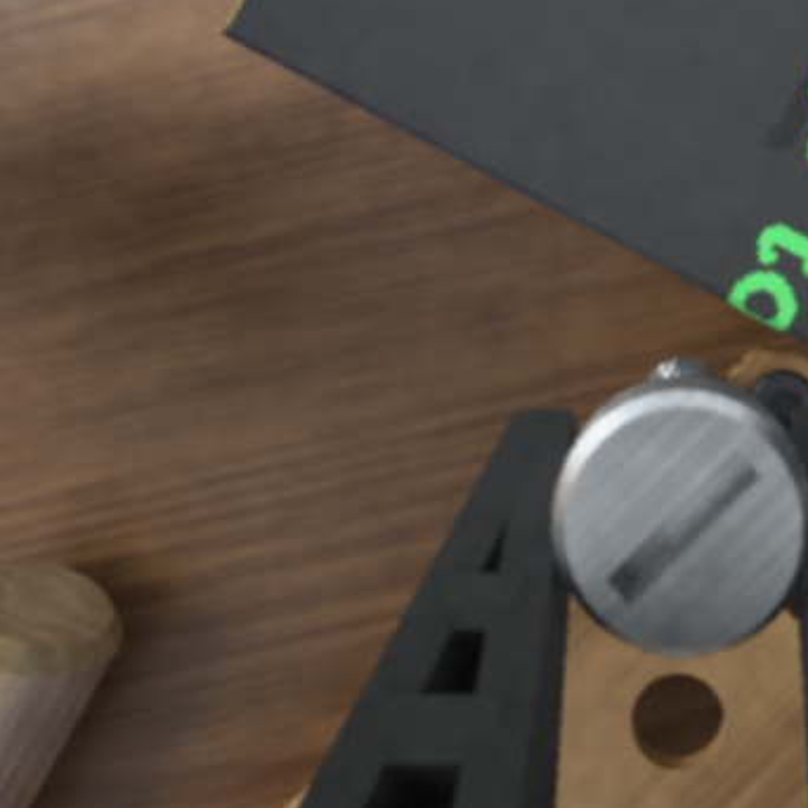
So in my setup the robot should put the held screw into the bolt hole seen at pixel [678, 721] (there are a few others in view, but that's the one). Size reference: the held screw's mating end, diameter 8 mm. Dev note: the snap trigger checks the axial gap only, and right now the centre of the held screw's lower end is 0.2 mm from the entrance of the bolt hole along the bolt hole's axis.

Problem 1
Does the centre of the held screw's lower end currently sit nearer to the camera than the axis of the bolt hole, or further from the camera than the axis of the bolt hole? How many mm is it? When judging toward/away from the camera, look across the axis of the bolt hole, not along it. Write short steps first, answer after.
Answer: Tip at [682, 397], bolt hole at [678, 721]
Gap along the axis ≈ 0.2 mm
Pushed straight in, it lands at [682, 396]
Its miss has a component of 324.7 px nearer to the camera
Scale that way ≈ 10.45 px/mm
Offset = 324.7 / 10.45 = 31.1 mm
Answer: Nearer, 31.1 mm
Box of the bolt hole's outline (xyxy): [631, 673, 725, 770]
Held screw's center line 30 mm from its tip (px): [683, 483]
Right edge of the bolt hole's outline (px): [725, 722]
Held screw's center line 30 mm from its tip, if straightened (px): [682, 483]
